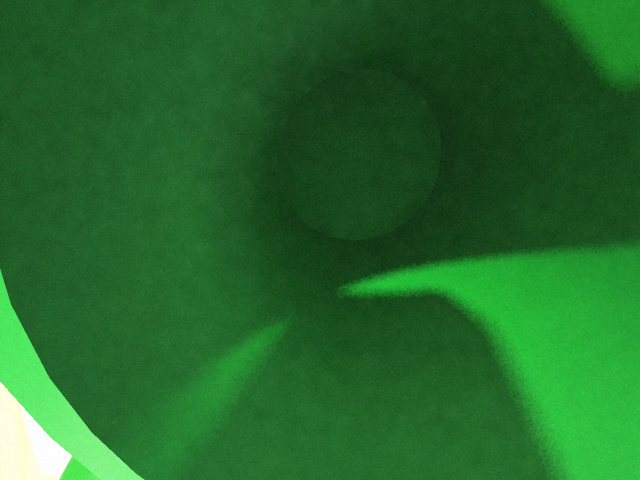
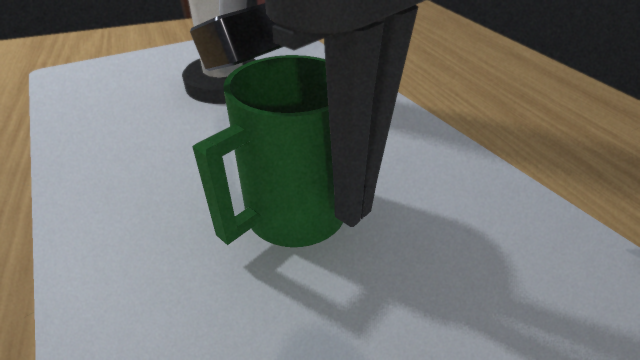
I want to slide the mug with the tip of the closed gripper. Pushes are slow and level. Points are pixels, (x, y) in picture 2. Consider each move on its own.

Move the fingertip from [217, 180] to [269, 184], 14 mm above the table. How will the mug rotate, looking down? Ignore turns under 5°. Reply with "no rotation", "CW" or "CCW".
CW

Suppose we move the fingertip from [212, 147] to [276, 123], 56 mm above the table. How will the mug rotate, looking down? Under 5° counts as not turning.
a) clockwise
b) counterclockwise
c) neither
a
